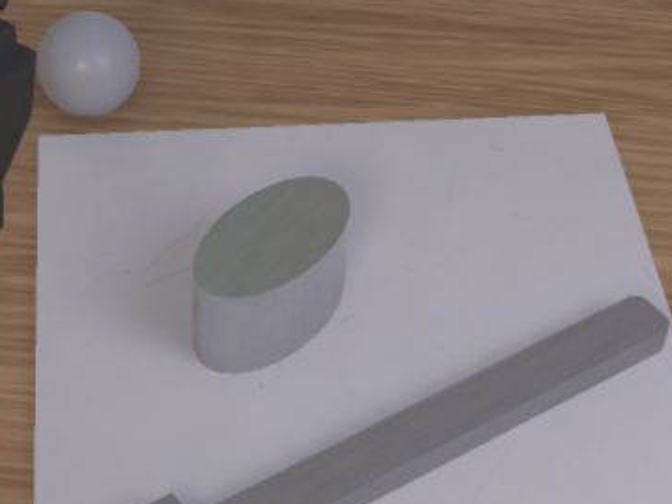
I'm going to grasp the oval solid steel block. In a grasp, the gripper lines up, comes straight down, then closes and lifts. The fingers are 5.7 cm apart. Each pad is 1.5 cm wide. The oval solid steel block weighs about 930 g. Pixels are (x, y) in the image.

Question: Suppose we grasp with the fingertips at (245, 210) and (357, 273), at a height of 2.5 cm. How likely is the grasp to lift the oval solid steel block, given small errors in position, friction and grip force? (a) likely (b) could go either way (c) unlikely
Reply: b
